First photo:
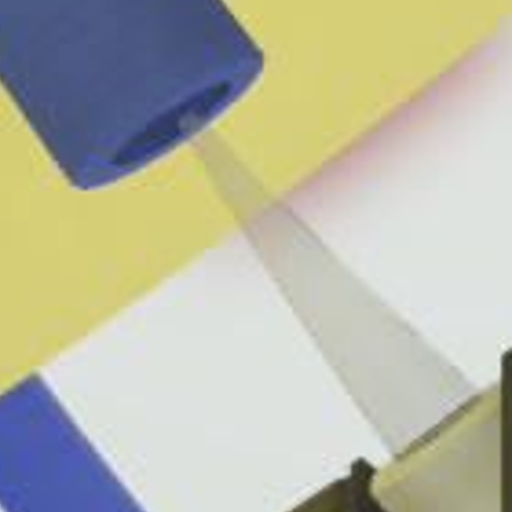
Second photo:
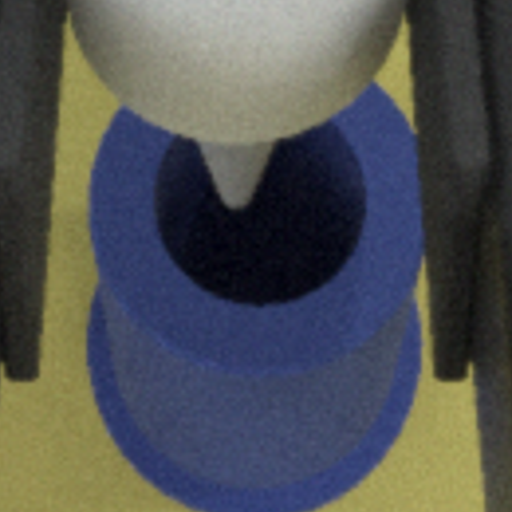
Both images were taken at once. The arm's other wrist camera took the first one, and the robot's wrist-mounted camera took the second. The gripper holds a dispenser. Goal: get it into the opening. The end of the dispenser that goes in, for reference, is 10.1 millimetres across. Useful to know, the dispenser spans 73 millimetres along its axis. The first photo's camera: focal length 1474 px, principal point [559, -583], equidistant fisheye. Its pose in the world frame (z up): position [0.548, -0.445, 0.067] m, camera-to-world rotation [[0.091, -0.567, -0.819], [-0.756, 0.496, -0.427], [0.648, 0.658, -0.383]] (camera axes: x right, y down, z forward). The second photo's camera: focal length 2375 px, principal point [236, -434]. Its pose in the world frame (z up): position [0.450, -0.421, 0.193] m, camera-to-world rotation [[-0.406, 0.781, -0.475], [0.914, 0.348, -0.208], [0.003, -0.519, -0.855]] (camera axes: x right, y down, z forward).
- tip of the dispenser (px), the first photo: [185, 117]
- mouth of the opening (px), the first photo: [171, 125]
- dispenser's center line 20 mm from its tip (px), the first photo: [319, 287]
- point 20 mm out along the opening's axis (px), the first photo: [304, 295]
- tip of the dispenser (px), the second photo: [236, 191]
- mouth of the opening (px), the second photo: [259, 198]
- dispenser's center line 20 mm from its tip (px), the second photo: [236, 90]
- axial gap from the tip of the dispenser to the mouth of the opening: 0.2 mm
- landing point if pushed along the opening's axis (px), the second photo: [236, 192]
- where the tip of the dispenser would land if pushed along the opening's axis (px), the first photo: [184, 115]
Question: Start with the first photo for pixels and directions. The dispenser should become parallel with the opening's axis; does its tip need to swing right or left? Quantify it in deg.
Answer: 0°
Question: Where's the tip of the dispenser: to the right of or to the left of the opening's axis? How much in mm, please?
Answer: 1.5 mm right
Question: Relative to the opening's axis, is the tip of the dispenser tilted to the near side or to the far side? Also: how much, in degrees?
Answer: 0°
